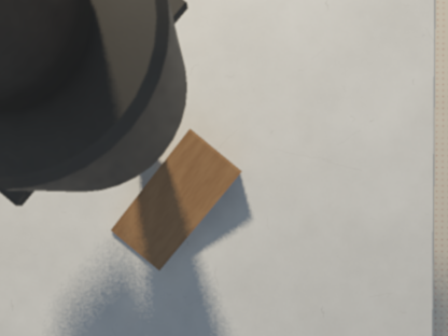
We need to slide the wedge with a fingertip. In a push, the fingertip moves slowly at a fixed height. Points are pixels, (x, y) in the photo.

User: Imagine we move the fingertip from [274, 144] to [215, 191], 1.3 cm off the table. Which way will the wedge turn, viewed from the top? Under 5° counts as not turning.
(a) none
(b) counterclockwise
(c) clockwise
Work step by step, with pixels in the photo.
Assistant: In the photo, it goes mostly left.
The center of mass is at [185, 189].
The push's line passes below the center of mass.
Pushing left, below the center of mass, turns it clockwise.
Answer: c
